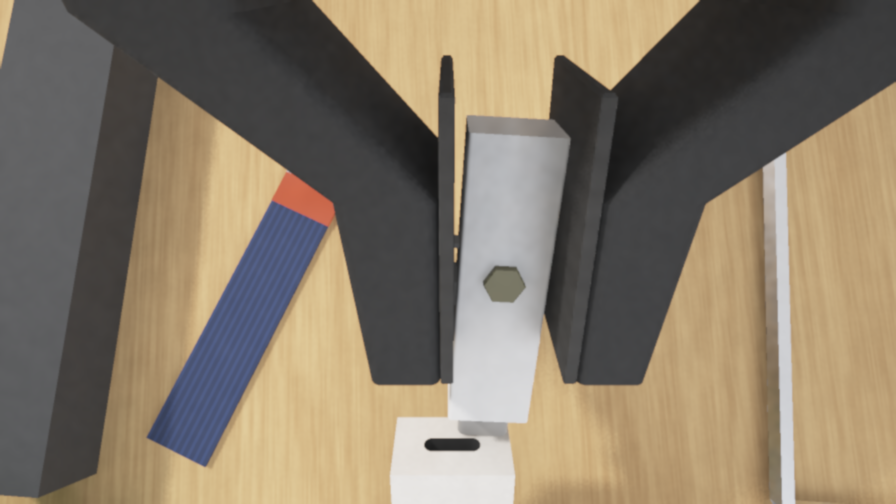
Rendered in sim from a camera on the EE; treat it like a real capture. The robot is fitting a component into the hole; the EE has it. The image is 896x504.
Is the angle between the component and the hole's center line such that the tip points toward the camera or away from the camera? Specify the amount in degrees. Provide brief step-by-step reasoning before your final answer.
If it were straight, the component would be seen about 48° from end-on
It's seen about 47° from end-on
Its tail end leans 48 - 47 = 1° toward the camera, so its tip points away from the camera
Answer: 1° away
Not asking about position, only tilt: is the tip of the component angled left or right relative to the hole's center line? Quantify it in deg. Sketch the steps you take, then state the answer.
Tip at (481,430)
30 mm back along its center line: (505,212)
If it were straight, that would be at (489,208)
The difference has a component of 16.5 px right
At about 9.55 px/mm, that's 16.5 / 9.55 = 1.7 mm
Its tail end leans asin(1.7 / 30) = 3° that way, so its tip points left
Answer: 3° left
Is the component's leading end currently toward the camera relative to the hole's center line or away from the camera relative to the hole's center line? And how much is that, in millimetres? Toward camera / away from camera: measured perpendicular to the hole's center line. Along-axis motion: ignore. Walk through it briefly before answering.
Tip at (481,430), hole at (452,444)
Gap along the axis ≈ 0.3 mm
Pushed straight in, it lands at (481,432)
Its miss has a component of 12.7 px away from the camera
Scale that way ≈ 5.69 px/mm
Offset = 12.7 / 5.69 = 2.2 mm
Answer: 2.2 mm away
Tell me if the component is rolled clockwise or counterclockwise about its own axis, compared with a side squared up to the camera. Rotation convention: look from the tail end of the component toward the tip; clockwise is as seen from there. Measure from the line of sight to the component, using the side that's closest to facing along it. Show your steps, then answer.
Across its tip, its midline runs from (457,429) to (506,431)
Square to the camera, that would run from (457,427) to (506,434)
So it's rolled about 8° counterclockwise
Answer: counterclockwise
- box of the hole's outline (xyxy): [424, 437, 480, 451]
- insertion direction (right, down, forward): [0.00, 0.92, 0.40]
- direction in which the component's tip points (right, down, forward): [-0.06, 0.90, 0.42]
